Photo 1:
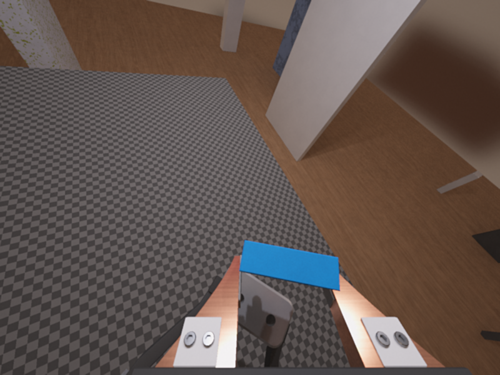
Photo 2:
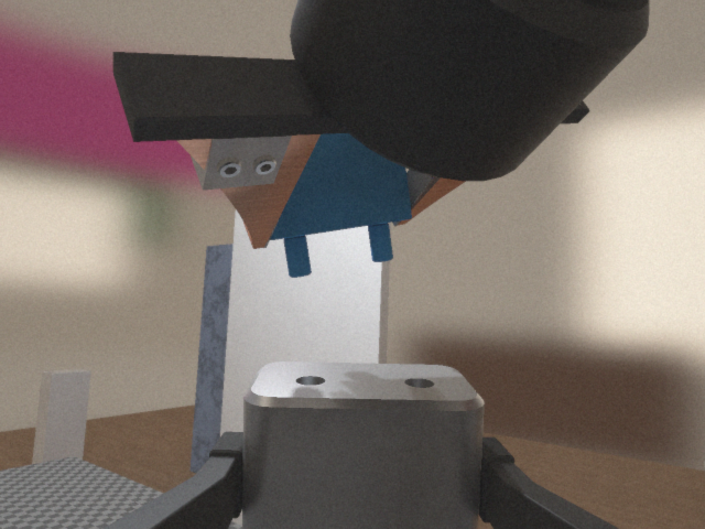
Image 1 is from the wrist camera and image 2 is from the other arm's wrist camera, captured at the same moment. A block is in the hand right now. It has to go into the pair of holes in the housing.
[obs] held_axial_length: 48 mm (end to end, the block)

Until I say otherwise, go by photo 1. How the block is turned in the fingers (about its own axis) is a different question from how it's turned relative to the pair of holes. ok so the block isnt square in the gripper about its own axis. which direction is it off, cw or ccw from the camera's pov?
cw
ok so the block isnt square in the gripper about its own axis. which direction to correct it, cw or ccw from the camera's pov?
ccw
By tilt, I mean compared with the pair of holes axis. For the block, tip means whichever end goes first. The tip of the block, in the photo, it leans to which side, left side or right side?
right
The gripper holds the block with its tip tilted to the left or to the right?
The tip is tilted to the right.
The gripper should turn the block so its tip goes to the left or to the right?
So the tip goes to the left.
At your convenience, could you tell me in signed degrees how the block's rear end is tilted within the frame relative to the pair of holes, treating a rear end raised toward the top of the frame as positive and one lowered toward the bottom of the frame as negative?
+3°
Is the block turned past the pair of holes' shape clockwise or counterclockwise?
counterclockwise
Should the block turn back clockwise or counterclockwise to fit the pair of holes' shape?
clockwise
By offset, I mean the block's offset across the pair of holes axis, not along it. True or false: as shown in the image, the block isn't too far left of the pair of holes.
True
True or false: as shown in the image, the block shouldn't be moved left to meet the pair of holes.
False
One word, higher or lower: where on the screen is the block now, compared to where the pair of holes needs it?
higher
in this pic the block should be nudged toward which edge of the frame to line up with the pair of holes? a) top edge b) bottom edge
b
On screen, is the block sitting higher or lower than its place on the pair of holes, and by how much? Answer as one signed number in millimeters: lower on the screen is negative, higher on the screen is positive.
+31.2 mm
